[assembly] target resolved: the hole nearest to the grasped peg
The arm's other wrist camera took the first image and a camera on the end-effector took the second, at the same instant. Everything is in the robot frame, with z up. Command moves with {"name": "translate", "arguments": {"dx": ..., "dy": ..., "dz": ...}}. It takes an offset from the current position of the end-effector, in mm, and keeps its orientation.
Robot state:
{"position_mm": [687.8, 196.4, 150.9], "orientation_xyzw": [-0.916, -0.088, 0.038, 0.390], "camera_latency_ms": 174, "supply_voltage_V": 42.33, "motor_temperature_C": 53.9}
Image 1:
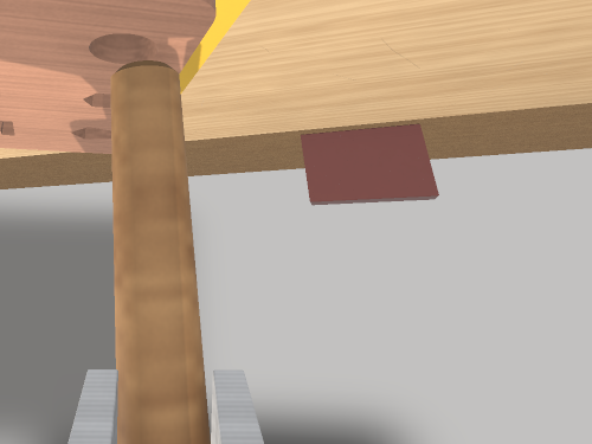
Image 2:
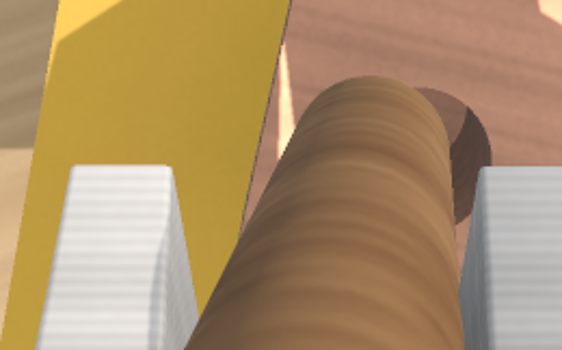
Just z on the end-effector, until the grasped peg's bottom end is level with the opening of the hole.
{"name": "translate", "arguments": {"dx": 0.0, "dy": 0.0, "dz": -3.4}}
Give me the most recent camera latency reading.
174 ms
